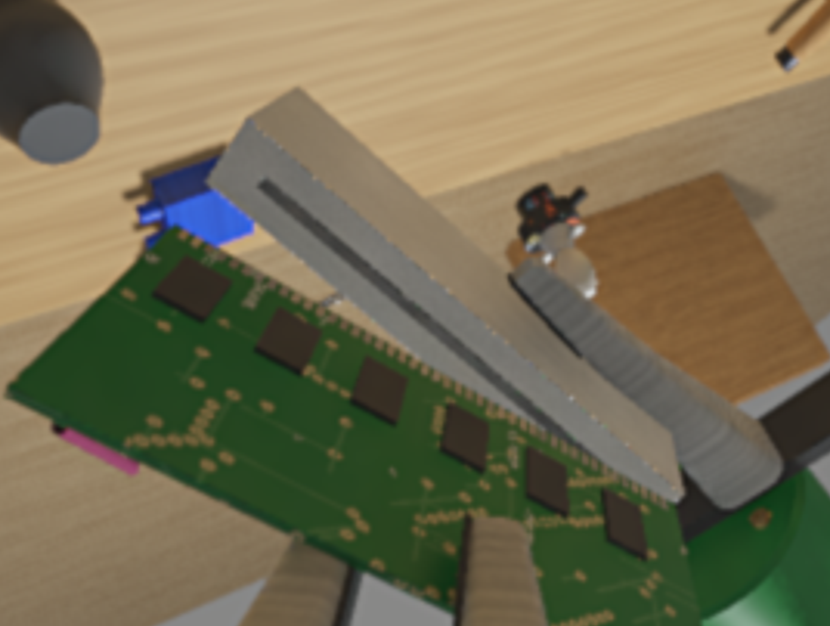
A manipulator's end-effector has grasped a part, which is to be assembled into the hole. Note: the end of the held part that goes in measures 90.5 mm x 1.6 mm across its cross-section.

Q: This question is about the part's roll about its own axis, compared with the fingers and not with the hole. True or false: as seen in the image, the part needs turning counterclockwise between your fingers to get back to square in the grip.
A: True
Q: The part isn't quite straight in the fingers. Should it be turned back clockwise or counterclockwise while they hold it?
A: It should be turned back counterclockwise, 28 degrees.
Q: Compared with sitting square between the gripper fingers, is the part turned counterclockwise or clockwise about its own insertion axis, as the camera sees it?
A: Clockwise
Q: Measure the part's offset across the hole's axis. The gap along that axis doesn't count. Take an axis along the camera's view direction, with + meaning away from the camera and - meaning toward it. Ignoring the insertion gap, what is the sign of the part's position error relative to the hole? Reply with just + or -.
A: -
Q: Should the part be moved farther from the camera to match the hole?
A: Yes
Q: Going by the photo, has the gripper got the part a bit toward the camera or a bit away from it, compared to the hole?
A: A bit toward the camera, 7.1 mm.
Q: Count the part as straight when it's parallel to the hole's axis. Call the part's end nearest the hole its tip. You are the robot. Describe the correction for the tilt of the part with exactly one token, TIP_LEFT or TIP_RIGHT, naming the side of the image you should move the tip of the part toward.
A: TIP_RIGHT
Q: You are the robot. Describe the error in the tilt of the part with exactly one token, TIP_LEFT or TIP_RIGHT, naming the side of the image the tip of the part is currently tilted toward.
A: TIP_LEFT
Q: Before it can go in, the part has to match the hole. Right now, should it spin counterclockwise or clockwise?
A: clockwise
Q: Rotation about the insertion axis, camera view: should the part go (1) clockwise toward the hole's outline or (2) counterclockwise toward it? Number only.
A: 1
